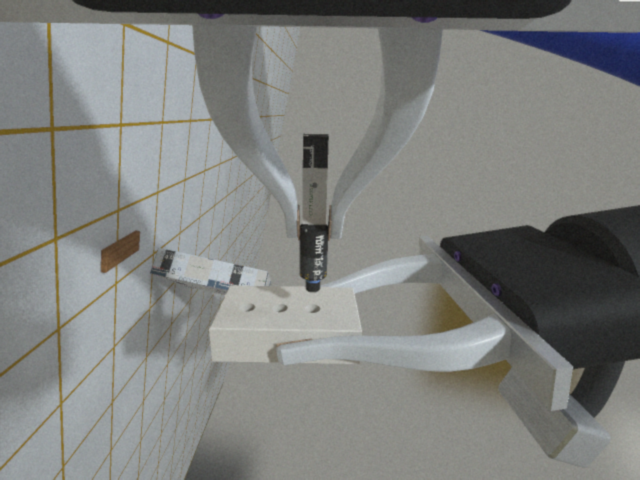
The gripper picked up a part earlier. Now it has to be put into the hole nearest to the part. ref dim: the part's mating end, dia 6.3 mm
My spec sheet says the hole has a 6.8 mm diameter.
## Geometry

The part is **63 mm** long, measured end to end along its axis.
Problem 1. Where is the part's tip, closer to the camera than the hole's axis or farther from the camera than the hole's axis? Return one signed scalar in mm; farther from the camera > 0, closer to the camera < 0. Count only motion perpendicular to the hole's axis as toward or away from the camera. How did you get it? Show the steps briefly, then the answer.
Leading end at (312, 288), hole at (312, 308)
Gap along the axis ≈ 11.7 mm
Pushed straight in, it lands at (312, 312)
Its miss has a component of 4.3 px closer to the camera
Scale that way ≈ 1.27 px/mm
Offset = 4.3 / 1.27 = 3.4 mm
Final answer: -3.4

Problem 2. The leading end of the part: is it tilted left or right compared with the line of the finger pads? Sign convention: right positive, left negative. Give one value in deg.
0

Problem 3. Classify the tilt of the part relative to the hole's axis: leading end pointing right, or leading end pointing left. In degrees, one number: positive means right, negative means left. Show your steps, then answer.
Leading end at (312, 288)
50 mm back along its center line: (315, 170)
If it were straight, that would be at (315, 169)
The difference has a component of 0.2 px right
At about 2.73 px/mm, that's 0.2 / 2.73 = 0.1 mm
Its back end leans asin(0.1 / 50) = 0° that way
Final answer: 0

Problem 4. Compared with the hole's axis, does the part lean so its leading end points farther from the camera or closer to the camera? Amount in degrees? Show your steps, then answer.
Leading end at (312, 288)
50 mm back along its center line: (315, 170)
If it were straight, that would be at (315, 169)
The difference has a component of 1.2 px closer to the camera
At about 0.47 px/mm, that's 1.2 / 0.47 = 2.6 mm
Its back end leans asin(2.6 / 50) = 3° that way, so its leading end points farther from the camera
Final answer: Farther, 3 degrees
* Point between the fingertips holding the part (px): (313, 232)
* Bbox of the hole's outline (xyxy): [304, 304, 320, 312]
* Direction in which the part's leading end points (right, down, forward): [-0.02, 0.92, 0.39]
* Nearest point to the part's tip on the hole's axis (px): (313, 284)
